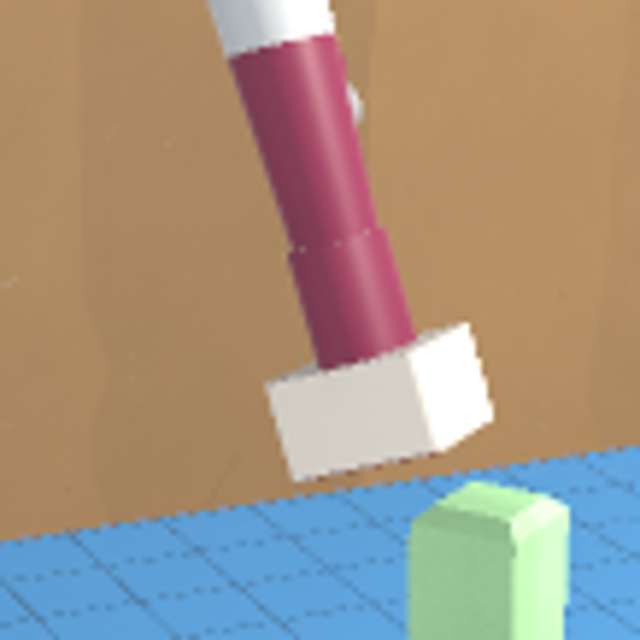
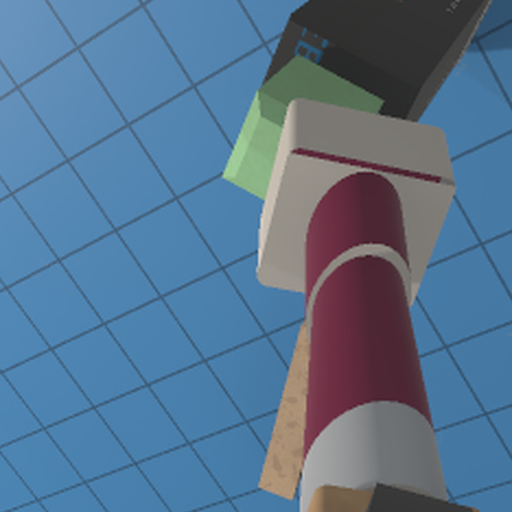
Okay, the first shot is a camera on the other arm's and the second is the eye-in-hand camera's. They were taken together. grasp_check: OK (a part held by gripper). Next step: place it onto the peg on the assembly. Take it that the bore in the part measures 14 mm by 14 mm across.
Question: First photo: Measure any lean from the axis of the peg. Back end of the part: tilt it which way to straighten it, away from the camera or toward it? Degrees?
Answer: Toward the camera, 11°
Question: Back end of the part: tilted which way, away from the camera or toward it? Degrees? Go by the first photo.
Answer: Away from the camera, 11°
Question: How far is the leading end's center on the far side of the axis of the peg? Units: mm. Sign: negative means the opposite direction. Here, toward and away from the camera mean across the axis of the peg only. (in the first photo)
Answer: -0.8
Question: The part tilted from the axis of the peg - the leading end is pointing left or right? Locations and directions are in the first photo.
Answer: Right
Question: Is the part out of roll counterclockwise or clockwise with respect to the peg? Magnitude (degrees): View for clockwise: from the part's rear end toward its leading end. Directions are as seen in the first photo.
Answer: Counterclockwise, 9°
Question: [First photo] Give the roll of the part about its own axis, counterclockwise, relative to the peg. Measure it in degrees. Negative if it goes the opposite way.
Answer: 9
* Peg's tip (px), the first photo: (490,499)
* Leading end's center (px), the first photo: (395,450)
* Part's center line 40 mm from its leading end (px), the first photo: (298,104)
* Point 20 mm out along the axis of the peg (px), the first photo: (495,332)
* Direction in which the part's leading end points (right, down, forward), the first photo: [0.24, 0.95, 0.17]
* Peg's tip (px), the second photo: (280,165)
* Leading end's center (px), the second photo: (349,179)
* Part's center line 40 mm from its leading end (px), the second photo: (364,415)
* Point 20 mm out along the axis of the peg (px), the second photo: (221,229)
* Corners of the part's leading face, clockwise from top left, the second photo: (290,94), (448,128), (402,255), (258,227)
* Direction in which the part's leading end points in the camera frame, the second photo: [-0.01, -0.64, 0.77]
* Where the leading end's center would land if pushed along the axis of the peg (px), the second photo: (363,161)
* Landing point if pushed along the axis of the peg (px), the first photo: (394,500)
